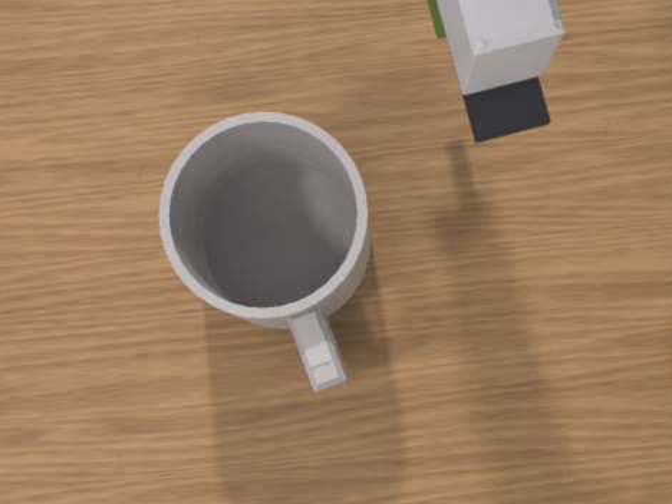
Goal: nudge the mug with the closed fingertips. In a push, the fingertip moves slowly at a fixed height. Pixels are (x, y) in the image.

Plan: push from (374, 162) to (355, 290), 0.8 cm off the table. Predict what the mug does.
It slides, and turns clockwise by about 50° (seen from above).
